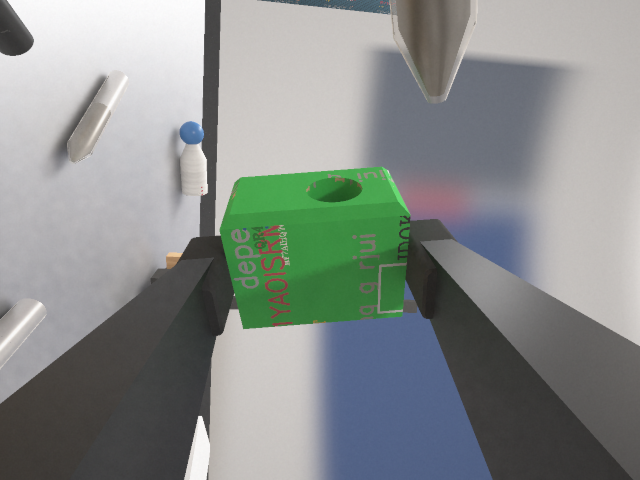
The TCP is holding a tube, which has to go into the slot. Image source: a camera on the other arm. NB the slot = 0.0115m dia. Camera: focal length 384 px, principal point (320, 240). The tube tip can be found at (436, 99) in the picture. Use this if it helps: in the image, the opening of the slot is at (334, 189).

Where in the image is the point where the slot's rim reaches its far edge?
(336, 177)

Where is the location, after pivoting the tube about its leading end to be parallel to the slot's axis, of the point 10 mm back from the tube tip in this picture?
(446, 5)

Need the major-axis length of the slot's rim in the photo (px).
56

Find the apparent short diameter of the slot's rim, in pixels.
25

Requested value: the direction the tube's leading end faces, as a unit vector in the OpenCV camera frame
[0.23, 0.76, 0.61]

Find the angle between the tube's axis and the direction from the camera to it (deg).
69

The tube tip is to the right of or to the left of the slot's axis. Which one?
Right

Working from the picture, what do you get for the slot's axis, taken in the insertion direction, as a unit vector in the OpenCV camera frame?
[0.06, 0.83, 0.55]

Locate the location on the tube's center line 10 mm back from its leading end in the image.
(432, 8)

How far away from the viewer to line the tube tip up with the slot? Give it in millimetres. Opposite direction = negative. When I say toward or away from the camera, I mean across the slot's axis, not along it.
20.9

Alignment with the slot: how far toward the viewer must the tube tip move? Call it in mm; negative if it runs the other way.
-20.9

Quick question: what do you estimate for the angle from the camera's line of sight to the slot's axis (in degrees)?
64

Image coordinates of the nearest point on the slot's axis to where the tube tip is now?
(329, 72)

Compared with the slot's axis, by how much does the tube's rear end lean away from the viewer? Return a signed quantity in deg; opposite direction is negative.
-7

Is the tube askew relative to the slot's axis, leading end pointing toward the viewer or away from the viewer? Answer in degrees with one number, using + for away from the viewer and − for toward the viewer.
7

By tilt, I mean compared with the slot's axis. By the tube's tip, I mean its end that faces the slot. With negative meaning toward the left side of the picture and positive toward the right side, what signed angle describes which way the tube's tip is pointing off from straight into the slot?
+9°

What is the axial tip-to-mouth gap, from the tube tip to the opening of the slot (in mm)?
22.4

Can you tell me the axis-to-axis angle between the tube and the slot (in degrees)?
11
